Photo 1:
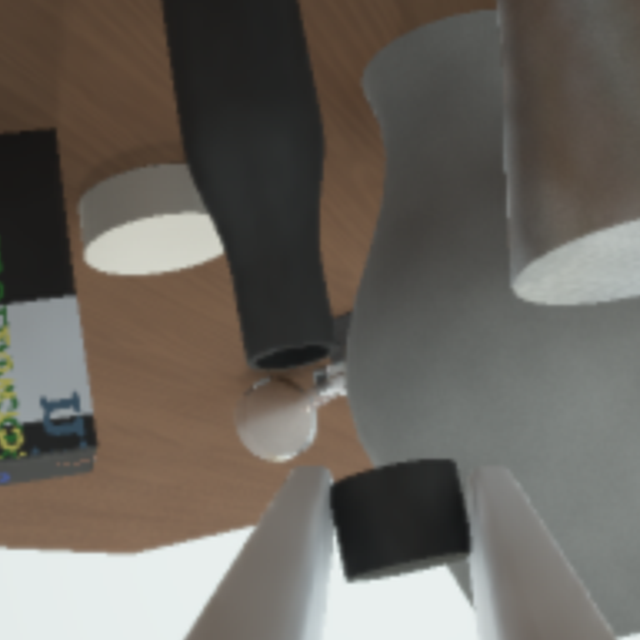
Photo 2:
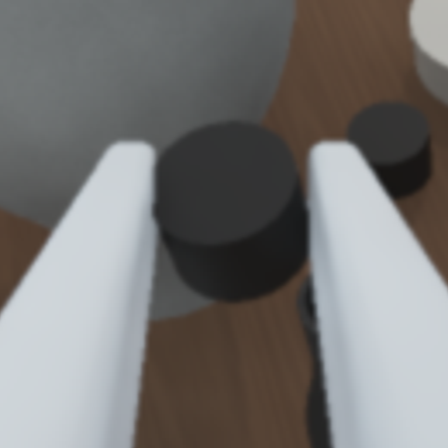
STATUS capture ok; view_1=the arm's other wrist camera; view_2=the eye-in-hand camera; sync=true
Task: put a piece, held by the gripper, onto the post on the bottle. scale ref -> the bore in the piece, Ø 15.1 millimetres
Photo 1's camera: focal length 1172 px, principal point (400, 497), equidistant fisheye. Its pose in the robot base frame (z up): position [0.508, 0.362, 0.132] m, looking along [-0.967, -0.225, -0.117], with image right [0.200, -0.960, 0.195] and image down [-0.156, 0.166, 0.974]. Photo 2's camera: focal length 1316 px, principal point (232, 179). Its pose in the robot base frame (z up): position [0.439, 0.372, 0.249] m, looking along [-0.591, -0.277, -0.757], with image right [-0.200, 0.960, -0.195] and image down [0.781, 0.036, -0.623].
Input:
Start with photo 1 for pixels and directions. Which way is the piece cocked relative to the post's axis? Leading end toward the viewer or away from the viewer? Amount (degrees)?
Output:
1° away
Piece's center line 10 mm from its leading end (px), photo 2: (227, 198)
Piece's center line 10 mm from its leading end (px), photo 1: (405, 541)
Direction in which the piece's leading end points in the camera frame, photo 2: [0.21, 0.60, 0.77]
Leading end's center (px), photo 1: (391, 475)
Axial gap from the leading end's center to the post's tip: 21 mm
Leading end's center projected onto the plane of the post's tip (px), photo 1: (363, 336)
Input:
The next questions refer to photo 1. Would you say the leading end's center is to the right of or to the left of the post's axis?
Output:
Right
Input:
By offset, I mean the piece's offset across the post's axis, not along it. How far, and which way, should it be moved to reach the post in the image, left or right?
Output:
11 mm left
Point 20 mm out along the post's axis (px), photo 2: (325, 216)
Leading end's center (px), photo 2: (242, 242)
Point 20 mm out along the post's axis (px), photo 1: (316, 484)
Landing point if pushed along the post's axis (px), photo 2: (270, 327)
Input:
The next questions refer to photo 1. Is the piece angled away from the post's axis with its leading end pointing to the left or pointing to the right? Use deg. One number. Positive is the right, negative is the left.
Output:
-1
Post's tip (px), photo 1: (292, 357)
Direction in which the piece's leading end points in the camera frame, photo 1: [-0.21, -0.97, 0.14]
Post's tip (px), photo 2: (344, 297)
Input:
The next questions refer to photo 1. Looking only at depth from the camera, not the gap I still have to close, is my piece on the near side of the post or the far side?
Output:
It's on the near side.
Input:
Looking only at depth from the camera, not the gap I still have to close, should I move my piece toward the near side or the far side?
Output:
Toward the far side.
